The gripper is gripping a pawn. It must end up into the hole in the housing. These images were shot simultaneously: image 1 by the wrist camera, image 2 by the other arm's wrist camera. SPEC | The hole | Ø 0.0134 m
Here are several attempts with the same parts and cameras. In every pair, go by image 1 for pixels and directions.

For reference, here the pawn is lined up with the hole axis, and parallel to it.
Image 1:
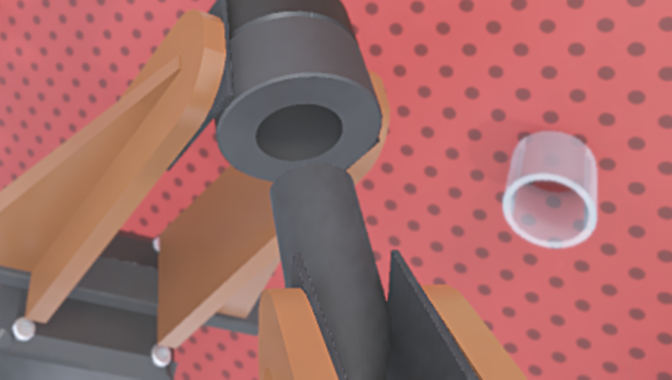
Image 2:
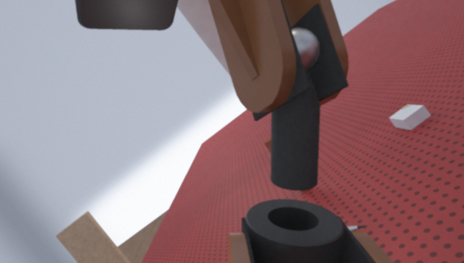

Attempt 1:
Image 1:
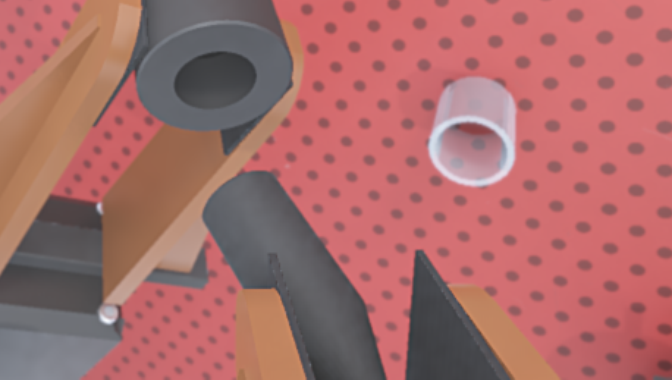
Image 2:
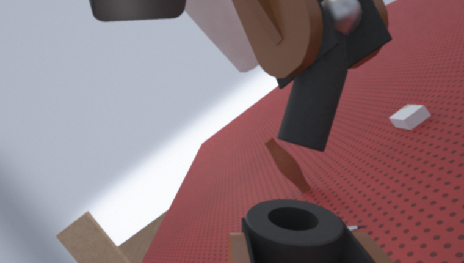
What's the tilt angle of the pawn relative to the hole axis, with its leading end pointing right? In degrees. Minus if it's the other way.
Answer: -19
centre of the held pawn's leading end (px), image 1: [237, 196]
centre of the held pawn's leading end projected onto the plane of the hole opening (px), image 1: [214, 89]

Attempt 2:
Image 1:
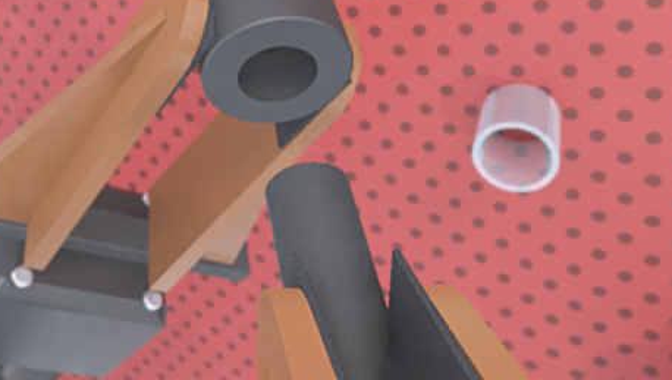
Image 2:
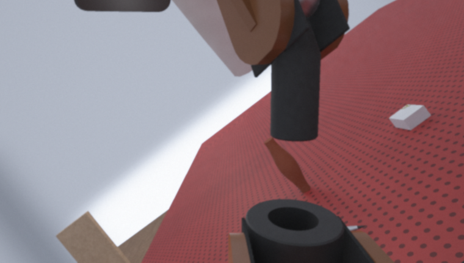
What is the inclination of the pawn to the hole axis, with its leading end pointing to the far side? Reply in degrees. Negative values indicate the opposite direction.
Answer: 0
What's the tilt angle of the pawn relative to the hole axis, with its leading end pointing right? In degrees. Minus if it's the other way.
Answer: 0
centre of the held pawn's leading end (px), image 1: [305, 185]
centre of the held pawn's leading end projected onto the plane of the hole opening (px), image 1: [278, 72]
